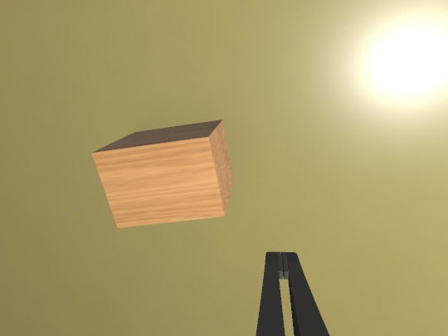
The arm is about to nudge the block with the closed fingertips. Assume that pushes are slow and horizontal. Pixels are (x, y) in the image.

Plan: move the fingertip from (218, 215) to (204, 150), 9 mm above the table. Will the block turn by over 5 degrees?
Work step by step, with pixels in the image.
In the image, it goes mostly up.
The center of mass is at (174, 169). Projected to the push's height, it's at (182, 160).
The push's line passes right of the center of mass.
Pushing up, right of the center of mass, turns it counterclockwise.
Answer: Yes.
